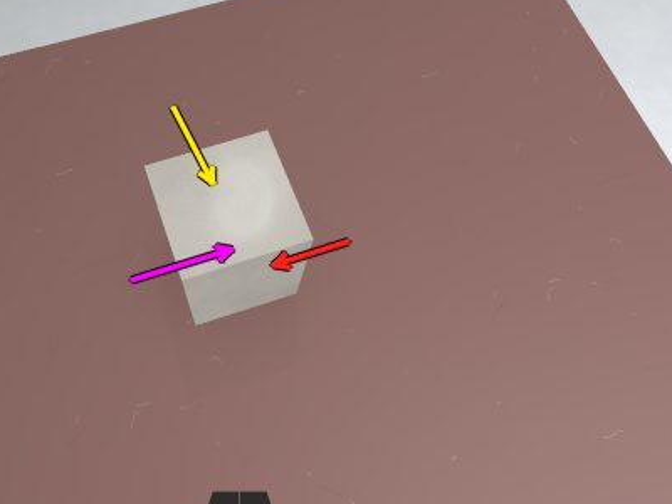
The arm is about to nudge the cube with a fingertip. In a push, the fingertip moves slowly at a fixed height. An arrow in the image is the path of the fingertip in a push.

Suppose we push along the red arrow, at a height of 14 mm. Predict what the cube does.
It slides, and turns clockwise by about 30° (seen from above).
